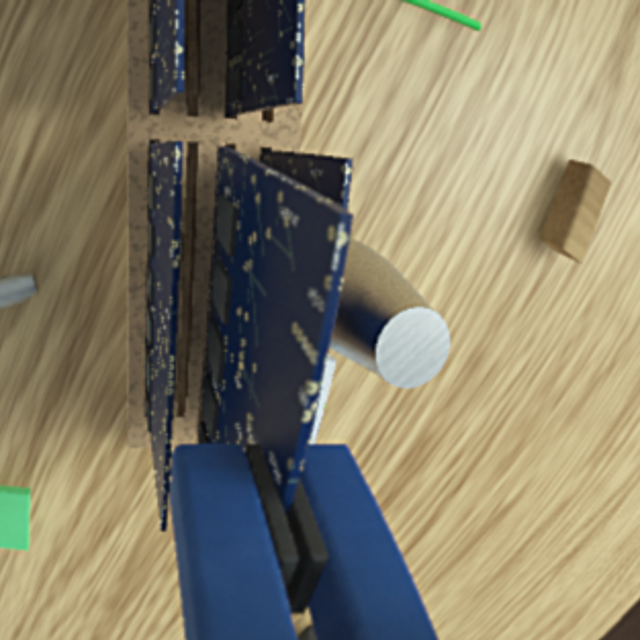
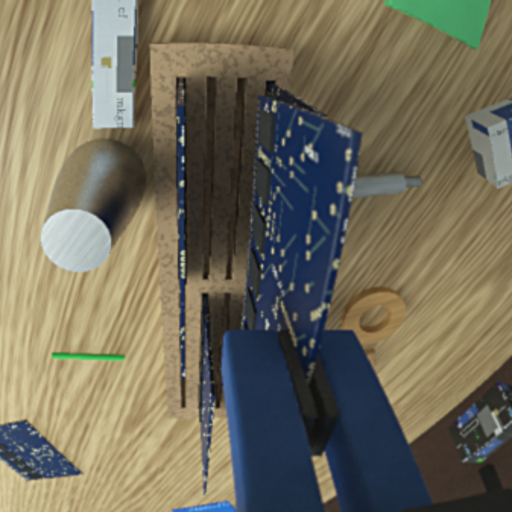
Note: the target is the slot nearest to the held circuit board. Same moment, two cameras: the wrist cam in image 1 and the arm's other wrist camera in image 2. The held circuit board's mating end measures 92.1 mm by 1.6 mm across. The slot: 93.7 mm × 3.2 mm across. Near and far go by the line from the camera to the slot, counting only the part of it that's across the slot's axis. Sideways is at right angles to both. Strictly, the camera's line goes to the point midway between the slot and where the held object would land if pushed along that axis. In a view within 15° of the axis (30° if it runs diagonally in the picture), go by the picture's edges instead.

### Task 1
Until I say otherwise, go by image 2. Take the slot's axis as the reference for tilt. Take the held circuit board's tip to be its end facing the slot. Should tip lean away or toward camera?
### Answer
toward
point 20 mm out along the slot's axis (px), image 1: [196, 306]
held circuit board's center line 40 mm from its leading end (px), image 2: [276, 304]
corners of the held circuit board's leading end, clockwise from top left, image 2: [257, 102], [262, 103], [243, 341], [239, 341]
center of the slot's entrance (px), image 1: [187, 288]
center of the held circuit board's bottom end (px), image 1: [208, 333]
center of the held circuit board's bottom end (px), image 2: [251, 237]
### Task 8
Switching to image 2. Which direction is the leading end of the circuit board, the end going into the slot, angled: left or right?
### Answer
left
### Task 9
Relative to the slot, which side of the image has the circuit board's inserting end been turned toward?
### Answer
Left
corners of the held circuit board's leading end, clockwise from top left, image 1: [216, 154], [224, 155], [197, 470], [192, 470]
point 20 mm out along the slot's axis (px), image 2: [241, 208]
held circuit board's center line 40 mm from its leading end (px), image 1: [240, 426]
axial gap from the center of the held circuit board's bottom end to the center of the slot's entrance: 42.6 mm
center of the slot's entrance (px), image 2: [235, 188]
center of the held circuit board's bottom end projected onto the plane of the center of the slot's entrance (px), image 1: [186, 288]
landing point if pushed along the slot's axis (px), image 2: [236, 188]
